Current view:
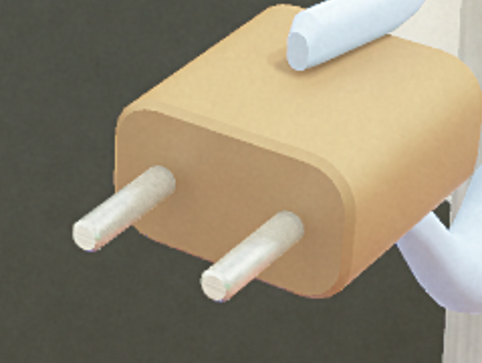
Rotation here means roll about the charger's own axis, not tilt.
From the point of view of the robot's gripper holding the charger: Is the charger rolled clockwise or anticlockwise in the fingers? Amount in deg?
6° anticlockwise
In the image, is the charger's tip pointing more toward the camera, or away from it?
Toward
